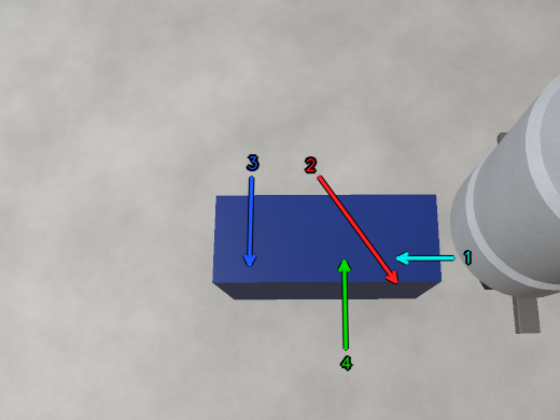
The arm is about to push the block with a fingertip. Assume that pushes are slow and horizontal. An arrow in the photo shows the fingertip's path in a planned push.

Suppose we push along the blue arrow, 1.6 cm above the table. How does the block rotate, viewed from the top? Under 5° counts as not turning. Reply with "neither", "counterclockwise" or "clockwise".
counterclockwise
